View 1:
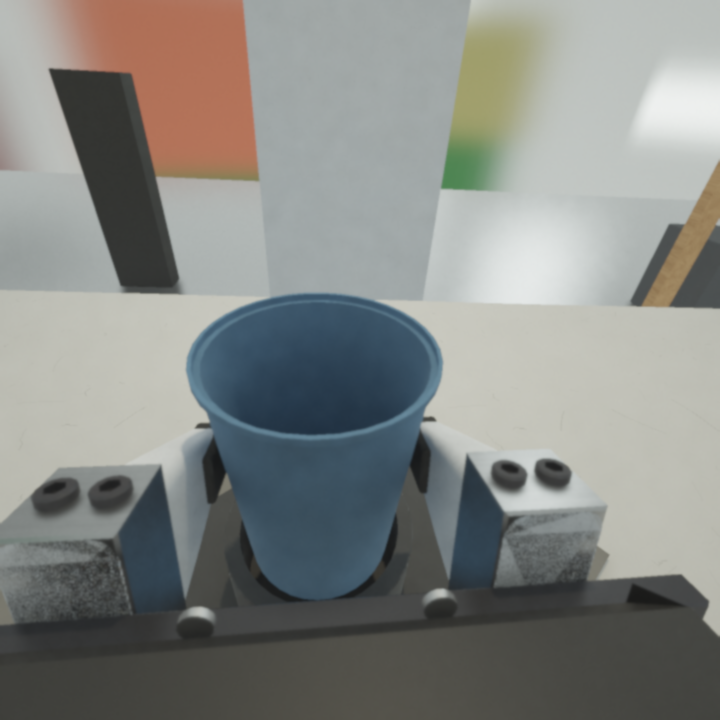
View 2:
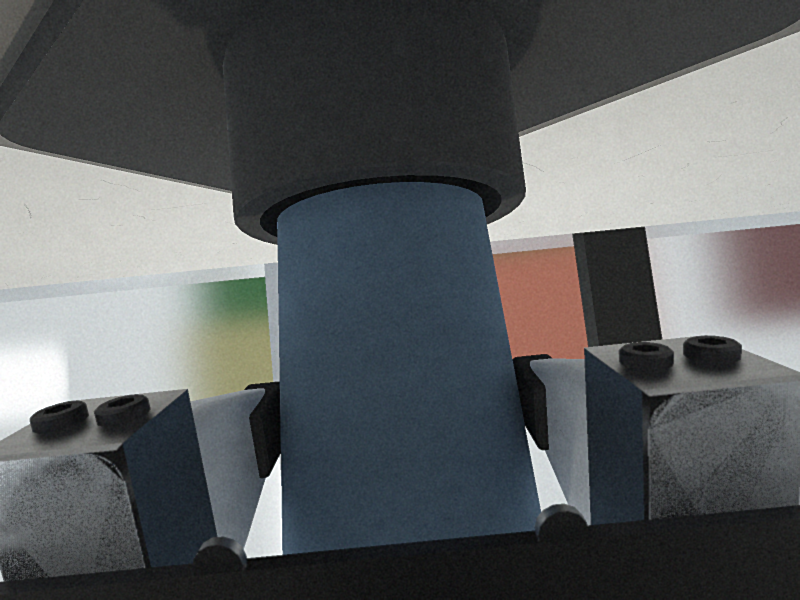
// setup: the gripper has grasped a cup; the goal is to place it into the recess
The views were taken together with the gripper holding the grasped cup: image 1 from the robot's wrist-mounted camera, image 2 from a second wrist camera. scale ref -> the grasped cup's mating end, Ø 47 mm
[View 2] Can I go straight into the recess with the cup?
Yes. It's lined up and straight, so slide it straight in.
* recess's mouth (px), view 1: (320, 520)
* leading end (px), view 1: (320, 527)
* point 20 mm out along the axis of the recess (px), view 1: (319, 486)
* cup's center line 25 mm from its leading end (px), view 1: (320, 483)
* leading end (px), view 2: (381, 218)
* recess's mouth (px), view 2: (382, 218)
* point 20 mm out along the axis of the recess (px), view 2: (390, 301)
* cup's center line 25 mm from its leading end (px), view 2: (392, 325)
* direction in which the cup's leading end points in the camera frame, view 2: [-0.10, -0.99, 0.09]
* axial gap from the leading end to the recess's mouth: 0.7 mm
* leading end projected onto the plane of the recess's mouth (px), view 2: (380, 215)
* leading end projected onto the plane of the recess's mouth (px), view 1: (320, 528)

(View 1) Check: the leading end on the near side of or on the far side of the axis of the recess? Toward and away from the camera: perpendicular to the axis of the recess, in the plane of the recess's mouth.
near side

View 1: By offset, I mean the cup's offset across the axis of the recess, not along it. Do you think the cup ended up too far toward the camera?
Yes
